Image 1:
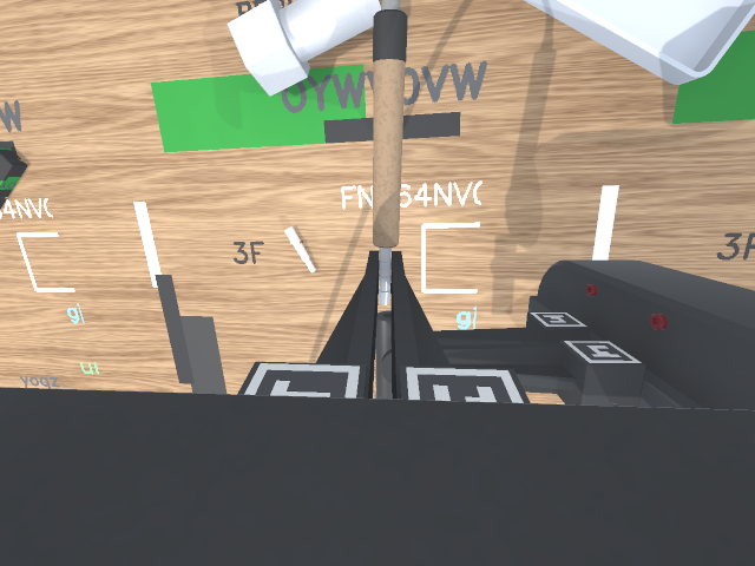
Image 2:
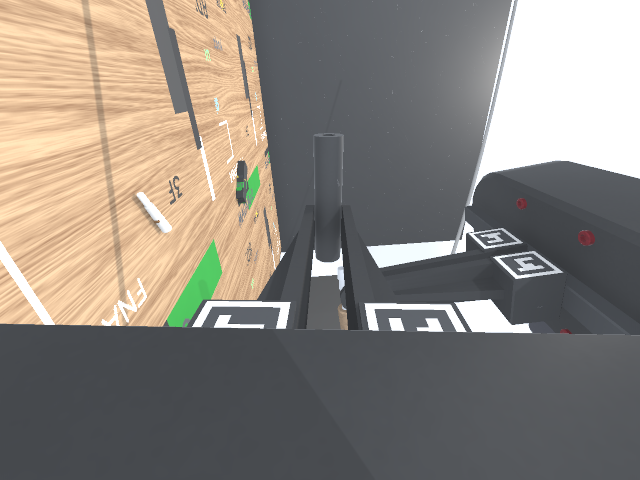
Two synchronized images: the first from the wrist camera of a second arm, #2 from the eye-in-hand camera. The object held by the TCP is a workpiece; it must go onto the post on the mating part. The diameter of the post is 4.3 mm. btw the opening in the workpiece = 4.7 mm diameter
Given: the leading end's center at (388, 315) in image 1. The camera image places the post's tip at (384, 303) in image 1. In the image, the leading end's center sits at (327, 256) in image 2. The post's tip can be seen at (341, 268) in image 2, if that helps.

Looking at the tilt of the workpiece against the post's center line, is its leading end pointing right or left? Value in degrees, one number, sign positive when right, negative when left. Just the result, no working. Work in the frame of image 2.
-8
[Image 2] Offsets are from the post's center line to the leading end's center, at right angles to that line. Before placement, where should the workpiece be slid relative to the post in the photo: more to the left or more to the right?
It should be slid more to the right.
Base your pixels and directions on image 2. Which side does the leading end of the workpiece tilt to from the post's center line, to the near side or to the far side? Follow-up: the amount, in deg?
2° to the far side
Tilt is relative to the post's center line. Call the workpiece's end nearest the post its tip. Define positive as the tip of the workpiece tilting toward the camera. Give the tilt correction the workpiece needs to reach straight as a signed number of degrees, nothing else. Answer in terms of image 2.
2
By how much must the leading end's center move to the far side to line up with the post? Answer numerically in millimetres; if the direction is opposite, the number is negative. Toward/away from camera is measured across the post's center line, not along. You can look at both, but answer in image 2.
+1.3
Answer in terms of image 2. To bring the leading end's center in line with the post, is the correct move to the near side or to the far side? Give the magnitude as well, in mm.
1.3 mm to the far side
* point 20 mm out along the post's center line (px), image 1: (383, 352)
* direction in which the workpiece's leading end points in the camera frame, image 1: [-0.01, -0.97, -0.23]
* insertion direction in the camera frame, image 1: [0.01, -0.93, -0.37]
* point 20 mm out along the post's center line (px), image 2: (335, 225)
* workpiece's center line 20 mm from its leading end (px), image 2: (328, 211)
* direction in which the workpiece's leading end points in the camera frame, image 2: [0.01, 0.90, 0.44]
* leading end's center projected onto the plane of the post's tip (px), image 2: (330, 271)
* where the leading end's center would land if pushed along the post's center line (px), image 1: (389, 297)
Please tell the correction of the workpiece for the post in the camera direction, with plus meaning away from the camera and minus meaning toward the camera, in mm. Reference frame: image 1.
-4.8 mm
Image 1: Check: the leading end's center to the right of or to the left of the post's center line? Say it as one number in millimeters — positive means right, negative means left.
+1.6
